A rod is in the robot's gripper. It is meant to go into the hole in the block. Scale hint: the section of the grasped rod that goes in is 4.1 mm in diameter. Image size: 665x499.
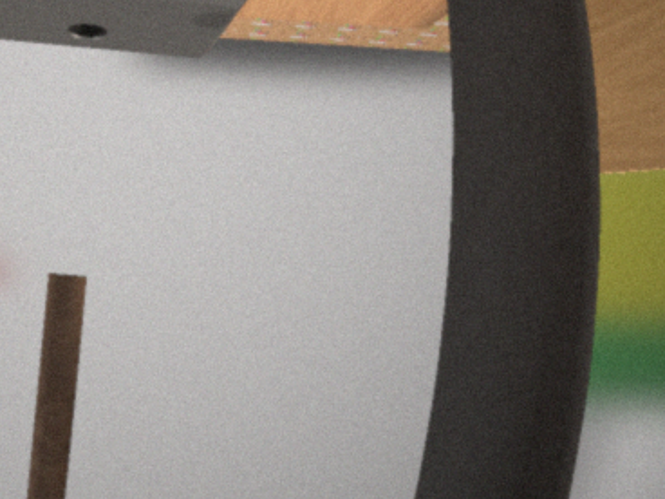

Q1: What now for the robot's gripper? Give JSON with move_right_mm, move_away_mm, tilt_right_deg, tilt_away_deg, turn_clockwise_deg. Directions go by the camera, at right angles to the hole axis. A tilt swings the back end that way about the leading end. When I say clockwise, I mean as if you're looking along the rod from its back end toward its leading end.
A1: {"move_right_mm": 0.0, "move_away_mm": 0.0, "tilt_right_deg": 0, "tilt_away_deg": 0, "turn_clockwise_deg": 0}
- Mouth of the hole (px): [87, 32]
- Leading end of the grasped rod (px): [67, 274]
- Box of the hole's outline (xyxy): [68, 24, 106, 39]
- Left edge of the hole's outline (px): [68, 30]
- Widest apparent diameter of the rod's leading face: 39 px
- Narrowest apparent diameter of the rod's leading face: 1 px
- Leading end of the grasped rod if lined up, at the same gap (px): [67, 274]
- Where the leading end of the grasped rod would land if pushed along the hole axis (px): [87, 32]
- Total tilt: 0°
